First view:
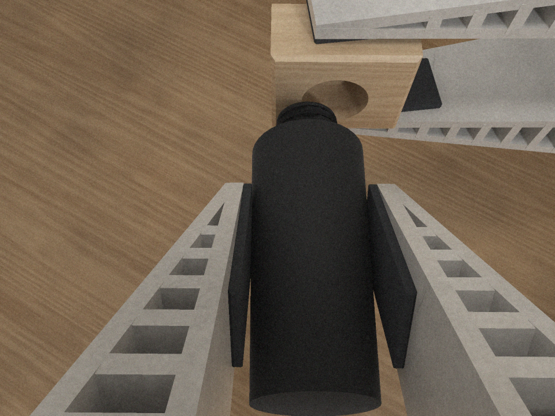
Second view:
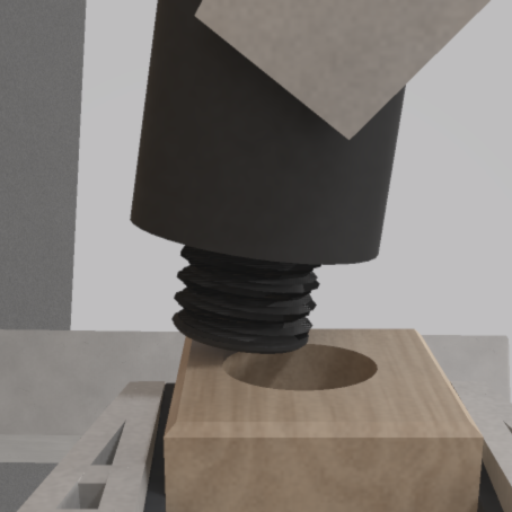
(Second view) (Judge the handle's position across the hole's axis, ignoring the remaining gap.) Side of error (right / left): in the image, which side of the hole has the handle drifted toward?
Left
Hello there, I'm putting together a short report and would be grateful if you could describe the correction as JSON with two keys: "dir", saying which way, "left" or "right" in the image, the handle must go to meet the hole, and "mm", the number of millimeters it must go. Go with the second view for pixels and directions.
{"dir": "right", "mm": 6.5}
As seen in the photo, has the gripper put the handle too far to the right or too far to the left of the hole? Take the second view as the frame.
It has put it too far to the left.
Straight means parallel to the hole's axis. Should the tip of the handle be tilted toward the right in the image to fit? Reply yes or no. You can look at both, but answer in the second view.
yes
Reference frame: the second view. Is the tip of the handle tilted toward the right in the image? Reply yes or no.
no
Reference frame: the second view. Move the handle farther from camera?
No
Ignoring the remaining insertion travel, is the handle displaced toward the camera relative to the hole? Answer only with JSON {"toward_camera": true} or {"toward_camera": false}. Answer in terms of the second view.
{"toward_camera": false}
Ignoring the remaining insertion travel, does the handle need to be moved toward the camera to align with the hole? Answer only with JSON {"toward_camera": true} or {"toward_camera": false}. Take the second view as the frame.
{"toward_camera": true}
